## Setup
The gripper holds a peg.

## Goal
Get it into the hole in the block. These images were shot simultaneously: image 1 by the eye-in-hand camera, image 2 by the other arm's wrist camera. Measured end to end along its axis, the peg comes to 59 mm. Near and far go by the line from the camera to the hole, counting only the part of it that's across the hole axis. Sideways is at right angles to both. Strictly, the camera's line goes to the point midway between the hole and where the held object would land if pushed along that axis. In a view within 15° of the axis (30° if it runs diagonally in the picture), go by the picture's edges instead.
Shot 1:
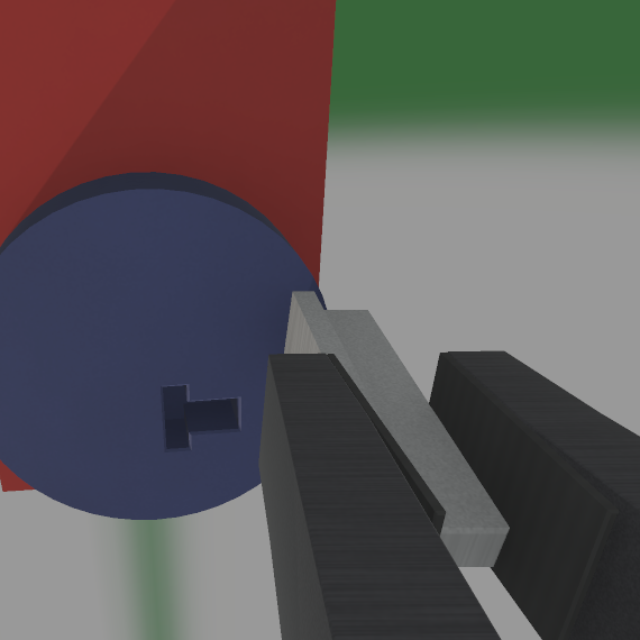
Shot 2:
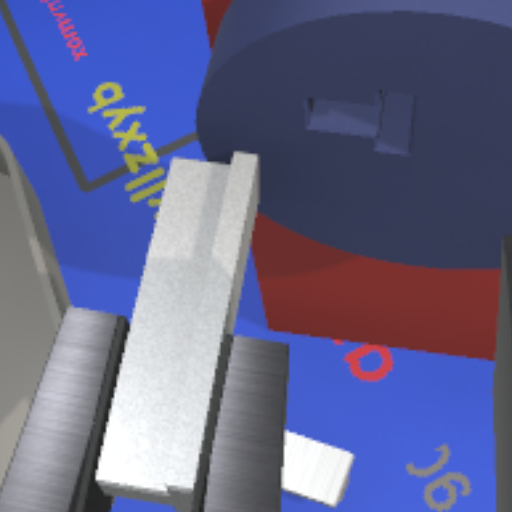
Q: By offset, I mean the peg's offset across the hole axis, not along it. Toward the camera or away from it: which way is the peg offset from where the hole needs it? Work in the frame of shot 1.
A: Toward
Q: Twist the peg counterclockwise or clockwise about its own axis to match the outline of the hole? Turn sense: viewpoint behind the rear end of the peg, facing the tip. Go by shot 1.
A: Counterclockwise
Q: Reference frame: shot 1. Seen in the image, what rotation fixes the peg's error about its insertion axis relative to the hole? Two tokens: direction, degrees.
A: anticlockwise 4
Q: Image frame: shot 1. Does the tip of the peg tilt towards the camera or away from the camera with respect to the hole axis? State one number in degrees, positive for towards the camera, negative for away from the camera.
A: 3
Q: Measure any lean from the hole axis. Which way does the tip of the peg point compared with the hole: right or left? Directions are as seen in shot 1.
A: Right
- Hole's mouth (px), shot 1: (201, 417)
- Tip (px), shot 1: (325, 324)
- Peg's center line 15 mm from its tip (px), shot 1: (345, 363)
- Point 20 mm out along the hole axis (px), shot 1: (213, 472)
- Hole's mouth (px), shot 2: (359, 120)
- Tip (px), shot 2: (216, 171)
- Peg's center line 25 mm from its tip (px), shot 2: (188, 296)
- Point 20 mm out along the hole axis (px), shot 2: (340, 233)
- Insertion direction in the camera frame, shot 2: [0.15, -0.89, 0.42]
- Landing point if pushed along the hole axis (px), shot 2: (217, 167)
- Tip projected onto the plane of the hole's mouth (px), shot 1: (324, 322)
